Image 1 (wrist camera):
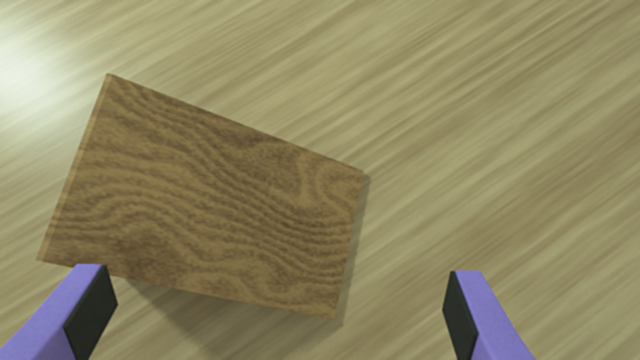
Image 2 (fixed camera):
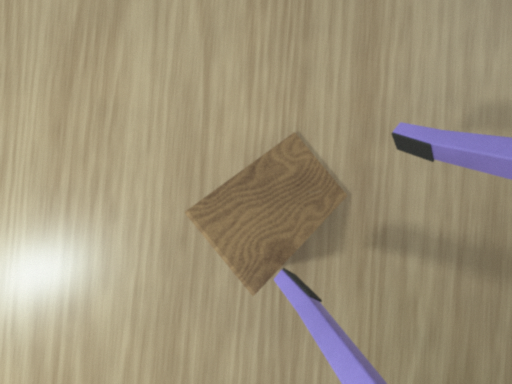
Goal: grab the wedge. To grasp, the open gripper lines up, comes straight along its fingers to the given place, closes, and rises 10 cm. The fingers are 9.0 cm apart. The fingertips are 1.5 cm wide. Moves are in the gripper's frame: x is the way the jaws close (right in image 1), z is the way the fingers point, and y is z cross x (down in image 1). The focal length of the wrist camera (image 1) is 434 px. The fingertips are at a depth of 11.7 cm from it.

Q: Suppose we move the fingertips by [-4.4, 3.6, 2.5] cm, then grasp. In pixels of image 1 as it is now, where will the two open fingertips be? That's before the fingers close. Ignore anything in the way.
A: [41, 306] and [290, 310]

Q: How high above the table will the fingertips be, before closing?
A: 0.9 cm

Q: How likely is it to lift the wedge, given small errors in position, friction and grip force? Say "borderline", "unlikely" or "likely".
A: unlikely

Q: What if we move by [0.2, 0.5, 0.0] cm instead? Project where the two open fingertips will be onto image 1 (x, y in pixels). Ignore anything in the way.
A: [125, 297] and [451, 302]

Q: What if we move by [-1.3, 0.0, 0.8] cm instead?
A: [81, 263] and [395, 269]

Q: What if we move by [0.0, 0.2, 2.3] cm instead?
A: [144, 238] and [427, 242]
